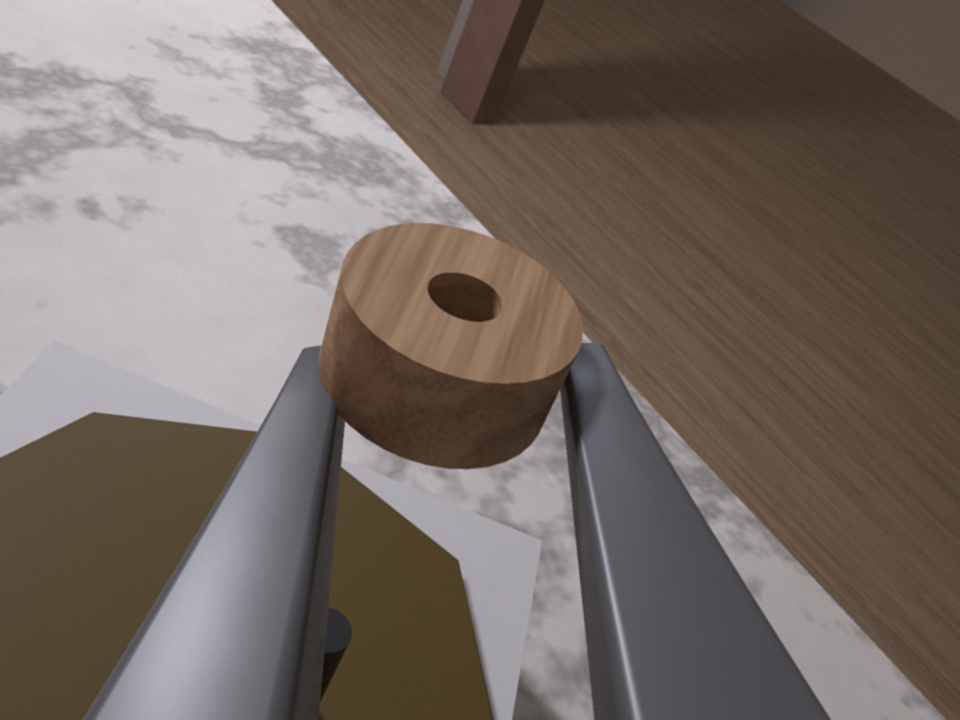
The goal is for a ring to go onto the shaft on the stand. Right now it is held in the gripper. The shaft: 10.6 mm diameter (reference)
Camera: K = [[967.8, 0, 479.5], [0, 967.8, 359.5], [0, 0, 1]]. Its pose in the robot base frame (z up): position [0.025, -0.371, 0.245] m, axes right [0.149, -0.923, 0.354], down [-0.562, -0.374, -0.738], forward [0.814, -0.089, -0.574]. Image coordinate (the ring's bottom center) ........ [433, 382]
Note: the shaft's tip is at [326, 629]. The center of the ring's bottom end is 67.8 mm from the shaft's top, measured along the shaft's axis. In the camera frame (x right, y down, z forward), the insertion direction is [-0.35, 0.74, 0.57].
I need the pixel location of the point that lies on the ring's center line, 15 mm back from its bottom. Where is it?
[460, 310]
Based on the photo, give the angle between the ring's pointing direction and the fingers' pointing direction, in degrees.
92.3°
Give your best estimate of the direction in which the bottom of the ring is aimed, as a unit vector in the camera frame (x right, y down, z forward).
[-0.29, 0.73, 0.61]
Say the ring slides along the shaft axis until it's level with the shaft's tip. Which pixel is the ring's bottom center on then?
[322, 630]
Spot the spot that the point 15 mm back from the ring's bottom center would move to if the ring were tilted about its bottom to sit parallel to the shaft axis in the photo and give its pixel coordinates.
[466, 310]
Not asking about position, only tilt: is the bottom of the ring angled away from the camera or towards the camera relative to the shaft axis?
Away
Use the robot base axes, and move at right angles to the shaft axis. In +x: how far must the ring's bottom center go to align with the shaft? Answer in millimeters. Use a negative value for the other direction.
1
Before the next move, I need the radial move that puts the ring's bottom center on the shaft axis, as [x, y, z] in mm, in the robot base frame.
[0.5, -0.7, 0.0]
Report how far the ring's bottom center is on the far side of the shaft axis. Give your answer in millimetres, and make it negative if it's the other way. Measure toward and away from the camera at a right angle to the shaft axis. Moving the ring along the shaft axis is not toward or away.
-1
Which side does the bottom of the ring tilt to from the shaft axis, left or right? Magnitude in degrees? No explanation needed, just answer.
Right, 3.3°
